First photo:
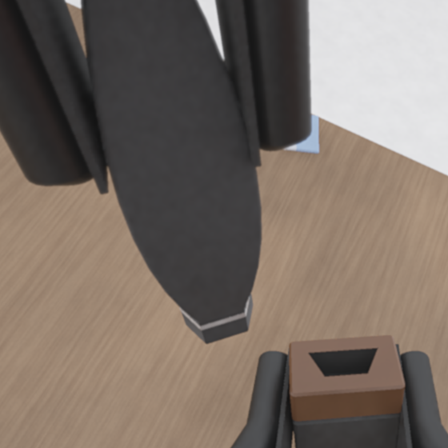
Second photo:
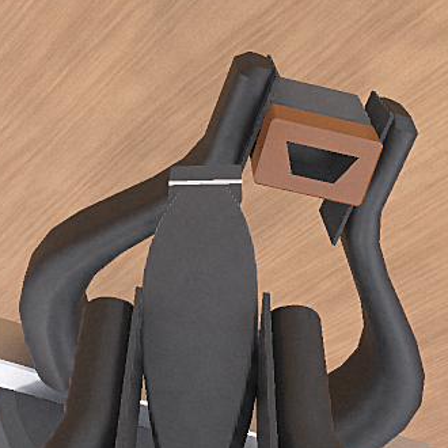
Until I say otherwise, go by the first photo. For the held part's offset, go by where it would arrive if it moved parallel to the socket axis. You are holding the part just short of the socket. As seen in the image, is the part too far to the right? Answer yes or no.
No
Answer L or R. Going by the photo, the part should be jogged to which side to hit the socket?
R
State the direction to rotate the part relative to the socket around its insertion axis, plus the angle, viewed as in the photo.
clockwise, 17°
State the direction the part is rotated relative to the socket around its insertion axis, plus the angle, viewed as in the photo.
counterclockwise, 17°
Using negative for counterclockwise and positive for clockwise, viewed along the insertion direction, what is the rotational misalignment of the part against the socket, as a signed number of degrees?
-17°
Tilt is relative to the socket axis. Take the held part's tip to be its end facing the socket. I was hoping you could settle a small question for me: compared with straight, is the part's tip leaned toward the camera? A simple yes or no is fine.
No
